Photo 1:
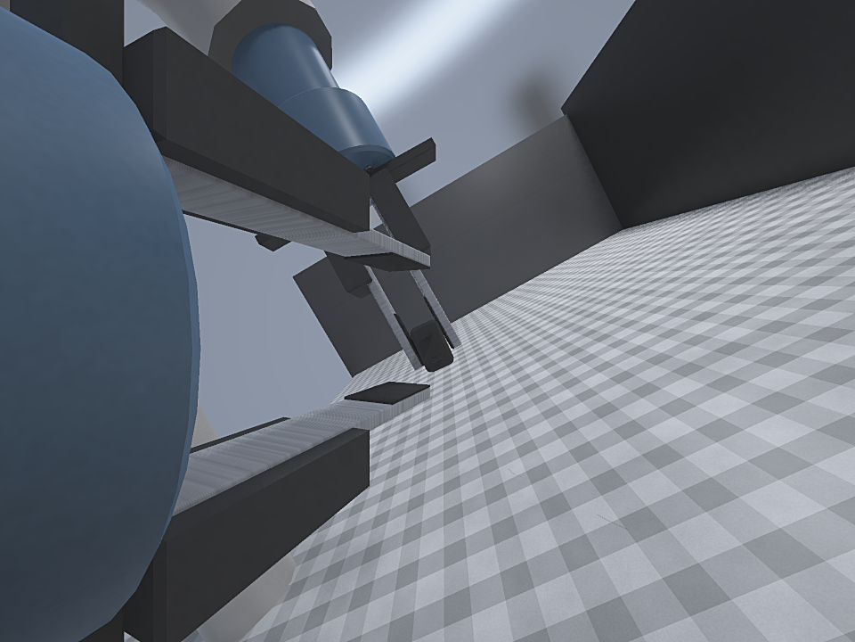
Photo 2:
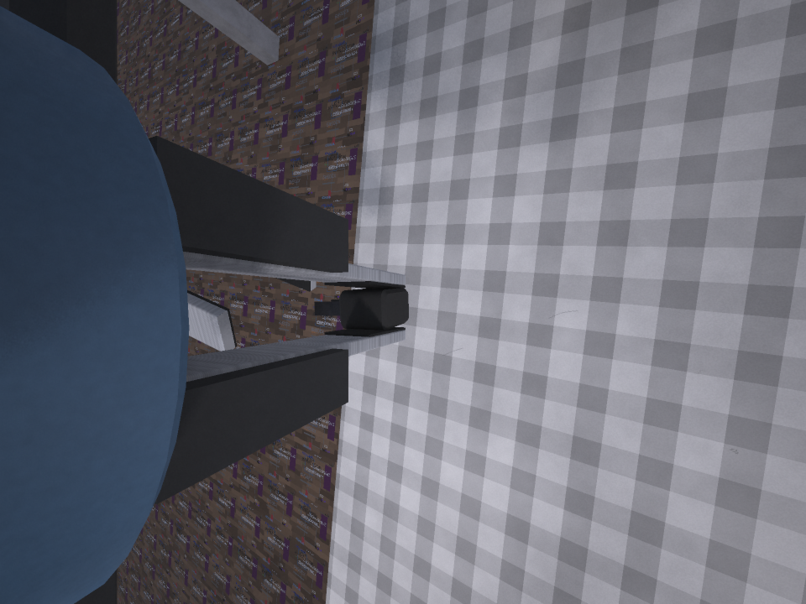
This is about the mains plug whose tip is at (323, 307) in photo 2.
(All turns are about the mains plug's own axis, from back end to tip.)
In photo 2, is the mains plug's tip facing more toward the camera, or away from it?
Away
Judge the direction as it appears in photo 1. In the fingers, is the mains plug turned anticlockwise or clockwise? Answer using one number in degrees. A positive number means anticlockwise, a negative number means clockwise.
-5
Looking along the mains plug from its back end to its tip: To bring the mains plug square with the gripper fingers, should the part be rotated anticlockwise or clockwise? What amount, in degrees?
5 degrees clockwise
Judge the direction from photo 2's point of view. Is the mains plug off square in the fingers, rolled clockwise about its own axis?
No
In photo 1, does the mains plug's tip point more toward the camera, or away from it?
Toward
